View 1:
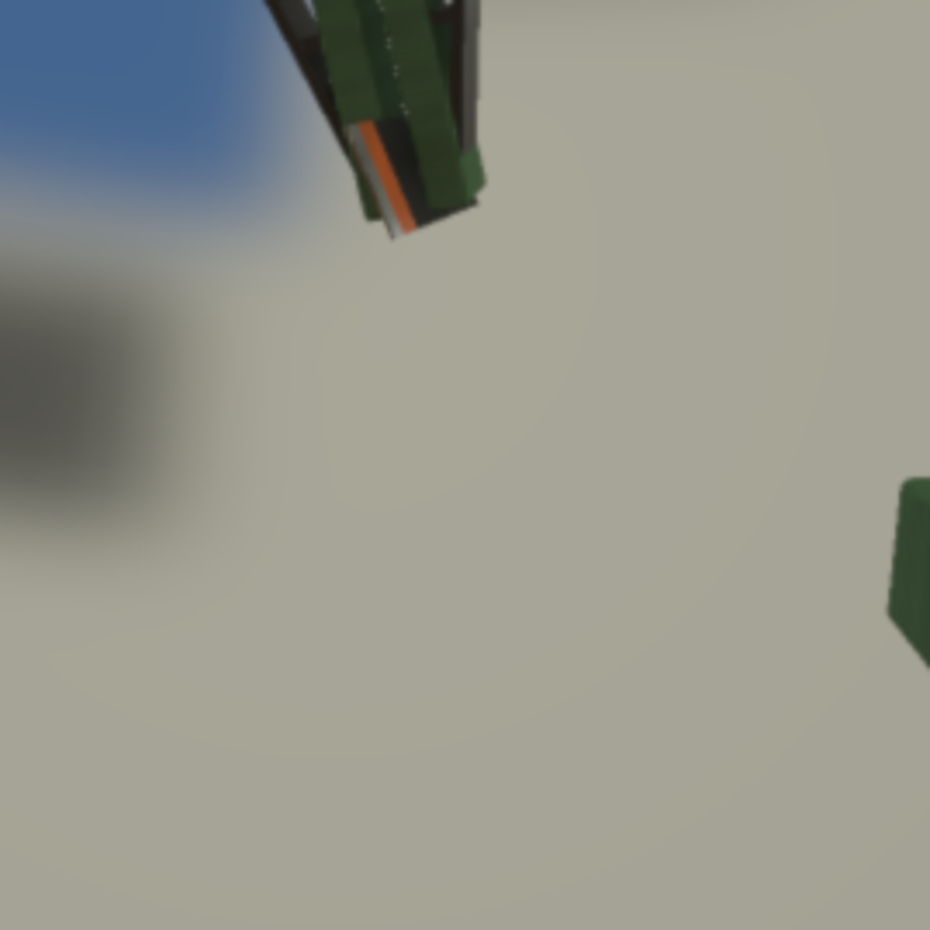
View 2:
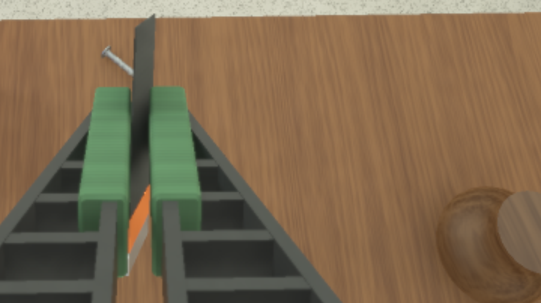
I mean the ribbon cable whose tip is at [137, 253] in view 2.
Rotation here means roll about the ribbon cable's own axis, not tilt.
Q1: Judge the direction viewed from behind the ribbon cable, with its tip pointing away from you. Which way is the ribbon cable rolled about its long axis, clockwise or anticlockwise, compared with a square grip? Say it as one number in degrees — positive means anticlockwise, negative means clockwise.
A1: -12
